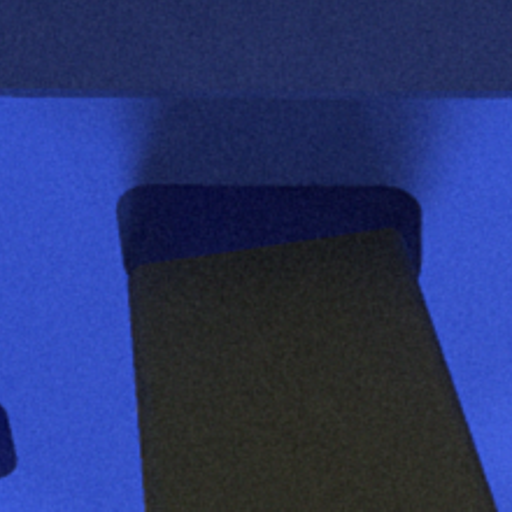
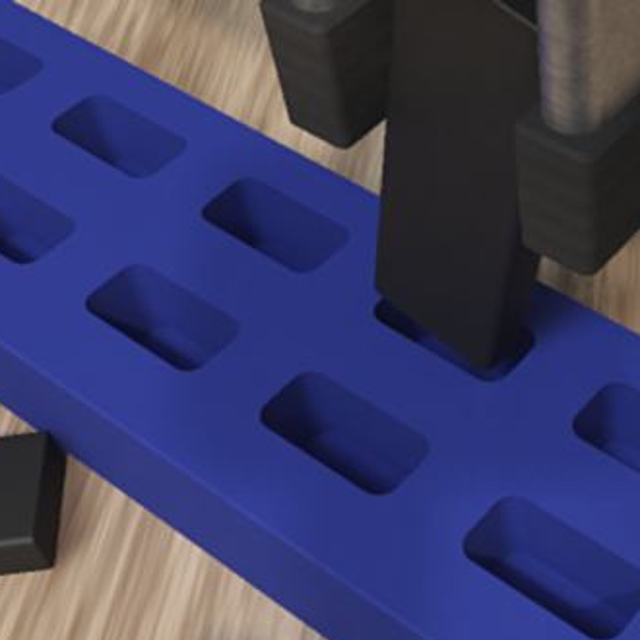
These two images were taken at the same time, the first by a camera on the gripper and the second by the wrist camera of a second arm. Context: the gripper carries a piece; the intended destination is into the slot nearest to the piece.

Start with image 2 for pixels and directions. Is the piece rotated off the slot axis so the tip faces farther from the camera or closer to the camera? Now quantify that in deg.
8° farther
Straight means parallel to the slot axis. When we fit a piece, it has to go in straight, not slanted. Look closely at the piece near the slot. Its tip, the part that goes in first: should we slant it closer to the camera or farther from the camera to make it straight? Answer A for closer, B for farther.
A
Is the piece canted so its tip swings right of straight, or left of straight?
Left
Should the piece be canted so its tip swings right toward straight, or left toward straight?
Right
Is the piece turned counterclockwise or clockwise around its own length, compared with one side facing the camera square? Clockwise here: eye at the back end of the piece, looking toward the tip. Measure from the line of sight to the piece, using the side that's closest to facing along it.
Clockwise
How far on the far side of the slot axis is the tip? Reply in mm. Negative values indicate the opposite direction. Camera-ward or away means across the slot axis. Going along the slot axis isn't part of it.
-0.8
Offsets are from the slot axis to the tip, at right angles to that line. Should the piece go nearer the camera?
No
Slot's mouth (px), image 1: (270, 240)
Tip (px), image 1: (269, 287)
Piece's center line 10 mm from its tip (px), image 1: (293, 404)
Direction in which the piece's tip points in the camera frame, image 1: [-0.20, -0.48, 0.85]
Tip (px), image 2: (446, 312)
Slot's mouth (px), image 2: (453, 325)
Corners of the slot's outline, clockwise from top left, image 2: (365, 313), (416, 267), (544, 337), (494, 388)
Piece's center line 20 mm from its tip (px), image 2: (464, 202)
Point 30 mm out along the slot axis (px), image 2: (427, 128)
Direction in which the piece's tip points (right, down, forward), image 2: [-0.18, 0.47, 0.86]
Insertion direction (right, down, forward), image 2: [0.02, 0.58, 0.82]
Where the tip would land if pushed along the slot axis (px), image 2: (449, 331)
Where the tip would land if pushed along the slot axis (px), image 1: (273, 252)
